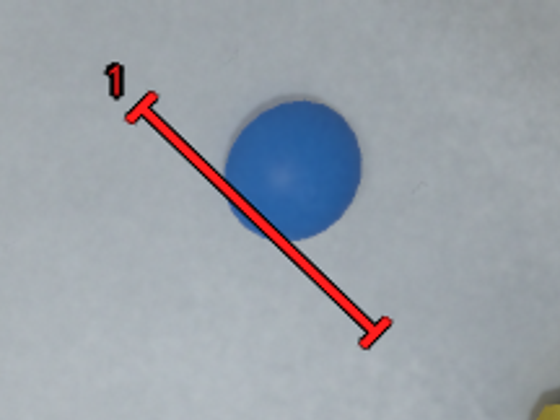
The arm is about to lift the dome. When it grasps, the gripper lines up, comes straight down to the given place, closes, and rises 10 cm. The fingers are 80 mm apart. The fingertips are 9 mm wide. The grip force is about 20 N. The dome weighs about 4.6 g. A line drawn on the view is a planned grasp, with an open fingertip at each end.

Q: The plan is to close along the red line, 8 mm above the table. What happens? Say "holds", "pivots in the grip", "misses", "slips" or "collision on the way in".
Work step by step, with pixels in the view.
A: Open fingertips: (141, 107) and (375, 332)
Way in: clear.
The fingers overlap it by 6 mm from their tips.
They meet a corner or a slope.
That's too steep for friction to hold.
Answer: slips
